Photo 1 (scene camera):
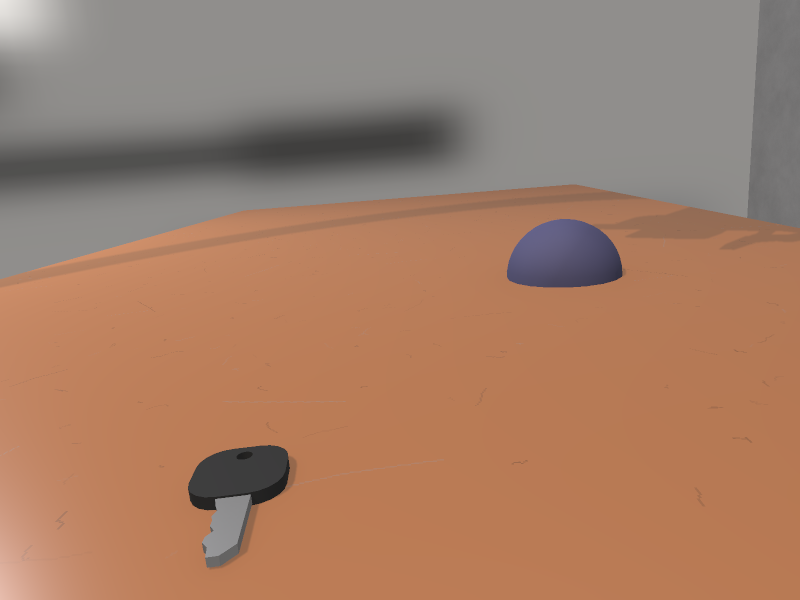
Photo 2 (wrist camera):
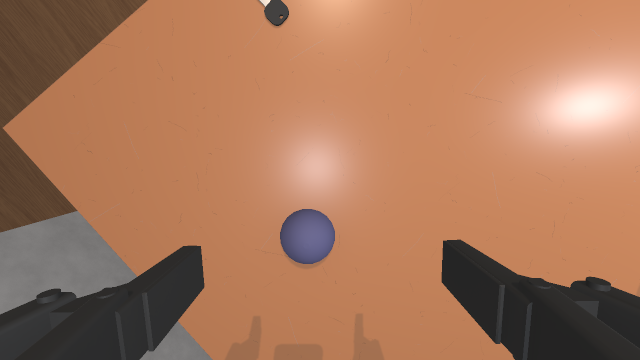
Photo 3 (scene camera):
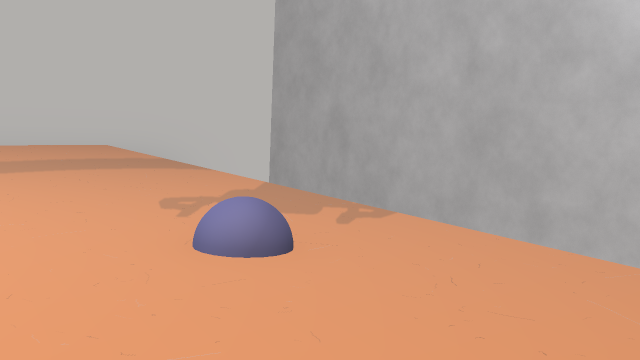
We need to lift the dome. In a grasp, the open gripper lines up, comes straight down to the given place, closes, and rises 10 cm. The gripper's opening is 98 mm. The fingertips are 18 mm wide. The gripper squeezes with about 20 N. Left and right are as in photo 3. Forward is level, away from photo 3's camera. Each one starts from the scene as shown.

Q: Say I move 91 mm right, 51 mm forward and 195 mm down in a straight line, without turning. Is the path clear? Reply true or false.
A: false

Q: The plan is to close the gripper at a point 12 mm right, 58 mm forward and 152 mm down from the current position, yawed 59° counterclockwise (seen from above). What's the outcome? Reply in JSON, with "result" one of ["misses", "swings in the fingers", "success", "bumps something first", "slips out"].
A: {"result": "misses"}
